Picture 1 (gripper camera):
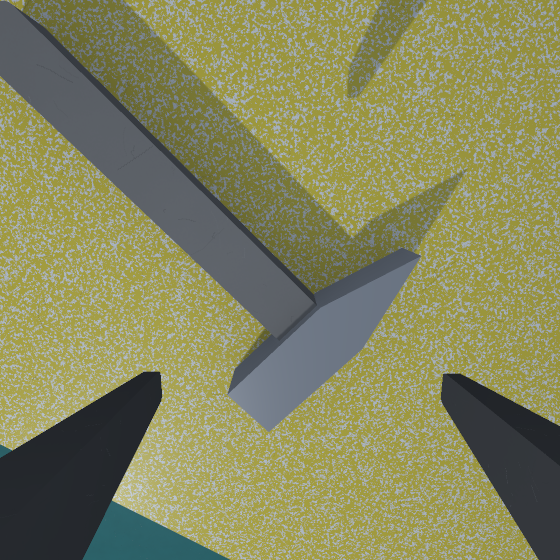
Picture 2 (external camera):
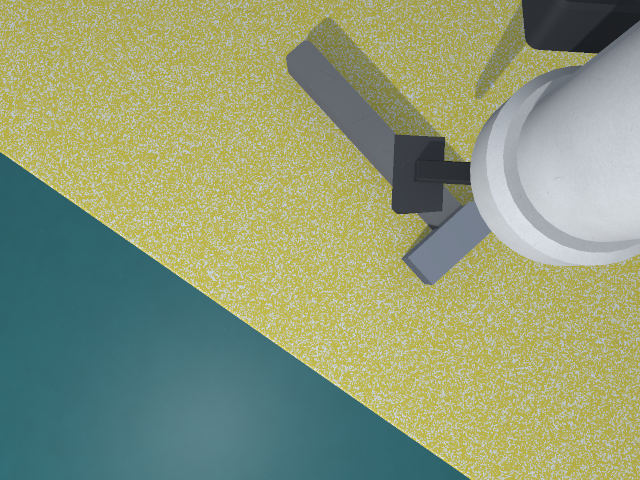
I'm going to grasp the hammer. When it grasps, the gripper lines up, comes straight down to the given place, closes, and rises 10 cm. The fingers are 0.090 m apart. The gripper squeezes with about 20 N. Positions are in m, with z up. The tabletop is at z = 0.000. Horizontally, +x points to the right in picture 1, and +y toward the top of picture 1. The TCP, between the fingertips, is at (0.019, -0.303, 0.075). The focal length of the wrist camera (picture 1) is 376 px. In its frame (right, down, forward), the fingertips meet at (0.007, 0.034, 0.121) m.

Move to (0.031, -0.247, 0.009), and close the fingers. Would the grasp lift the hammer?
No
